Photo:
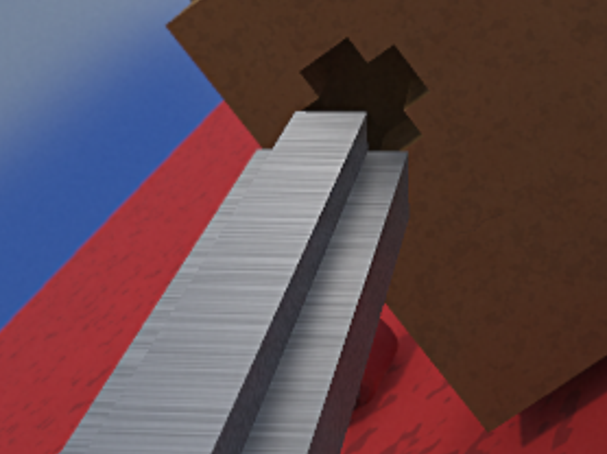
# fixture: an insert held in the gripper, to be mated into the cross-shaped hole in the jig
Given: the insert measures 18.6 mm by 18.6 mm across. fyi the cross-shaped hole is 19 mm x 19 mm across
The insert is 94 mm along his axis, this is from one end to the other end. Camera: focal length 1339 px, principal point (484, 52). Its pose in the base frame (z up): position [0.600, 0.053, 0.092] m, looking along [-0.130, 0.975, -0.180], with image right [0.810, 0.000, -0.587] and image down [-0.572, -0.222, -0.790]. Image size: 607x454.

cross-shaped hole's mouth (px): (361, 104)
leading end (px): (333, 183)
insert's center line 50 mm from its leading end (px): (236, 395)
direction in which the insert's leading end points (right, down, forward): [0.06, -0.28, 0.96]
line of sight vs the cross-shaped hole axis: 16°
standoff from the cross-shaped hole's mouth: 37 mm
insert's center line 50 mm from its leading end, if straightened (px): (270, 366)
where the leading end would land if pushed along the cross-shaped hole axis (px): (360, 104)
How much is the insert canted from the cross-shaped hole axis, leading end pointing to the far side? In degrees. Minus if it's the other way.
-4
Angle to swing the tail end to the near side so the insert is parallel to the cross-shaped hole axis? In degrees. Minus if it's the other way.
4
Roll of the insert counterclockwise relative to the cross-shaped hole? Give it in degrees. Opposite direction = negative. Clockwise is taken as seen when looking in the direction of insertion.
-36
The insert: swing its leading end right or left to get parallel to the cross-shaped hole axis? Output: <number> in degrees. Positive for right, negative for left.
-2
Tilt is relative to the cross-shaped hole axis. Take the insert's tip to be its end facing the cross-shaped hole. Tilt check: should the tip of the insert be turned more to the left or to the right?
left
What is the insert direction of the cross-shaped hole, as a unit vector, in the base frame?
[0.00, 1.00, 0.00]
